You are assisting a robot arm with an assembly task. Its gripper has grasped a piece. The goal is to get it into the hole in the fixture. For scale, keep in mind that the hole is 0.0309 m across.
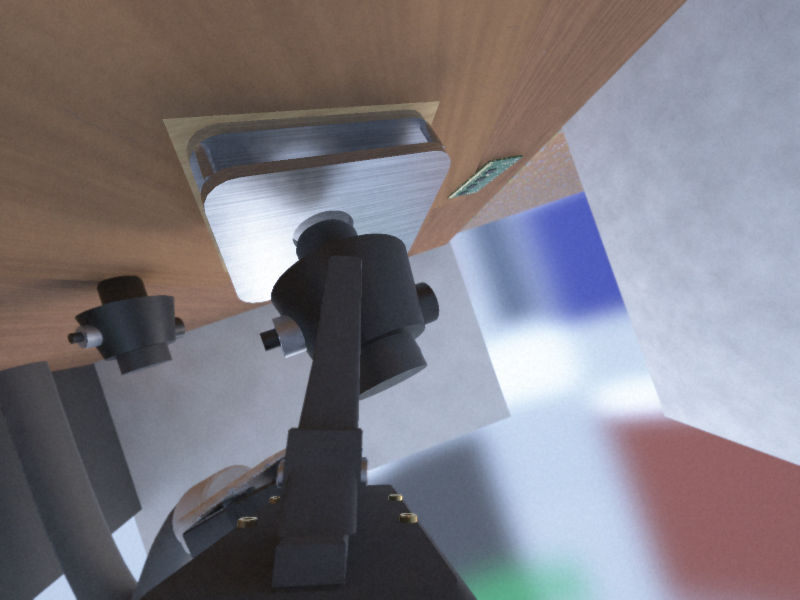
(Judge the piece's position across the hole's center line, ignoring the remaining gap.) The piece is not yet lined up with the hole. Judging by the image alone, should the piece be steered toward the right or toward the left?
Toward the right
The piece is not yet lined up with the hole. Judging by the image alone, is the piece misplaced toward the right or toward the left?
Toward the left
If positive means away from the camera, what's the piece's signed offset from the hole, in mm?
-16 mm
